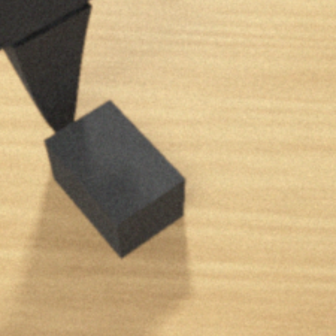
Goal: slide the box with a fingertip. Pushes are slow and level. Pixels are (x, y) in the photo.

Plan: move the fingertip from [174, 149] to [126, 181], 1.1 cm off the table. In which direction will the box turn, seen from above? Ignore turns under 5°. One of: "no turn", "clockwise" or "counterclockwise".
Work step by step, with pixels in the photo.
In the photo, it goes mostly left.
The center of mass is at [115, 178]. Projected to the push's height, it's at [116, 188].
The push's line passes through the center of mass.
Pushing left, through the center of mass, slides it with almost no turn.
Answer: no turn
